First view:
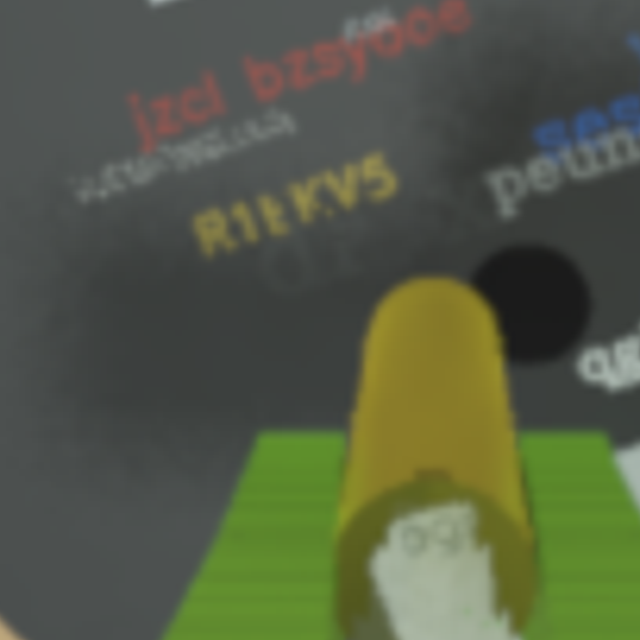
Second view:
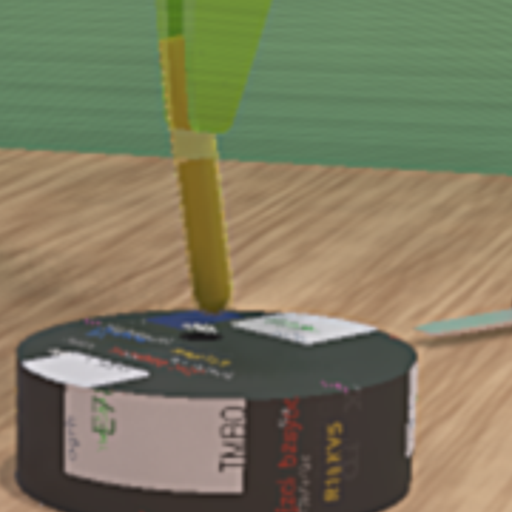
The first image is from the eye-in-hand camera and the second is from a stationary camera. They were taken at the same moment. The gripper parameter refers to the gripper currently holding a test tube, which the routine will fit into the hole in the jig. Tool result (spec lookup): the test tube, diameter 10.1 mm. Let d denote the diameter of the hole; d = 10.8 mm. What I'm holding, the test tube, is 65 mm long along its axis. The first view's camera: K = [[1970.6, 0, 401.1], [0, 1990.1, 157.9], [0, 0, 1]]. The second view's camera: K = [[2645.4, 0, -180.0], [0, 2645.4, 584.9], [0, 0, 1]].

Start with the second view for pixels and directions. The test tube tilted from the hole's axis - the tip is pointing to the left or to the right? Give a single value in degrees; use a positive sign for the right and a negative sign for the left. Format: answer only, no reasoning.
8
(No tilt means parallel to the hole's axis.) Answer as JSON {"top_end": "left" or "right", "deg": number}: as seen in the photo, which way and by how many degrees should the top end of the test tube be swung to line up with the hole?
{"top_end": "right", "deg": 8}
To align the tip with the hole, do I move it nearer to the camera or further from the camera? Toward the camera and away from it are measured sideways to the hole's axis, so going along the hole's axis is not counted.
Further
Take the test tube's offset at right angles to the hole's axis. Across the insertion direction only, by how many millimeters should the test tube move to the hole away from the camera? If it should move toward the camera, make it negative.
+6.8 mm
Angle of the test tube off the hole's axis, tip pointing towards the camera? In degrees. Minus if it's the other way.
1
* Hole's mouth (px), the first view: [528, 305]
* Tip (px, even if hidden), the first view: [433, 330]
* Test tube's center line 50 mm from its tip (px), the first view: [432, 495]
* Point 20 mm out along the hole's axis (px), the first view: [520, 384]
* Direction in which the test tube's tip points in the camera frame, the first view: [0.02, -0.10, 0.99]
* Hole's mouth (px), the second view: [201, 336]
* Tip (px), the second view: [215, 315]
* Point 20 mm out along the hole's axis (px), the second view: [203, 254]
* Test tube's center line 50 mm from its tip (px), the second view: [188, 104]
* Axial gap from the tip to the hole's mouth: 6.7 mm
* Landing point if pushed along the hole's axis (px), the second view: [214, 343]
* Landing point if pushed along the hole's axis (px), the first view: [439, 305]
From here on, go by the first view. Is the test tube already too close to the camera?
No
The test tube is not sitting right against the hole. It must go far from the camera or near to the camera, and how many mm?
Near to the camera, by 1.4 mm.
